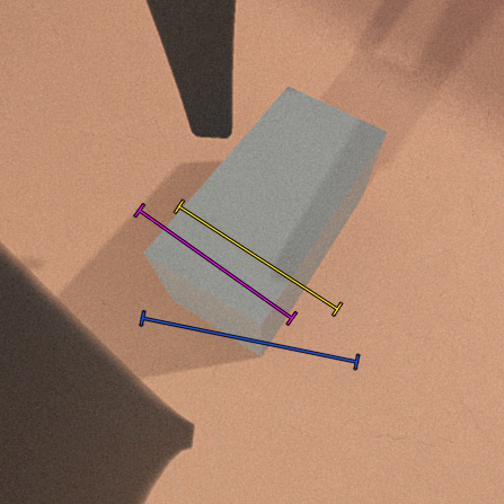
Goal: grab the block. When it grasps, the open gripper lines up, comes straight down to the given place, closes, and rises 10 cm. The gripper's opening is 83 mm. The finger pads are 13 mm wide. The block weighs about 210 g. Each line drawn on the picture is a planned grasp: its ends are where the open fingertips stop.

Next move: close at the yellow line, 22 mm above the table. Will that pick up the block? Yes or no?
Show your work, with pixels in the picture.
Open fingertips: [179, 206] and [337, 309]
Way in: clear.
The fingers overlap it by 27 mm from their tips.
Width at the pads: 48 mm
Once gripped, the pads press on it head-on.
Weight: about 210 g
Center of mass: [275, 219], 18 mm horizontally from the middle of where it's gripped
The pads can hold that.
Answer: Yes
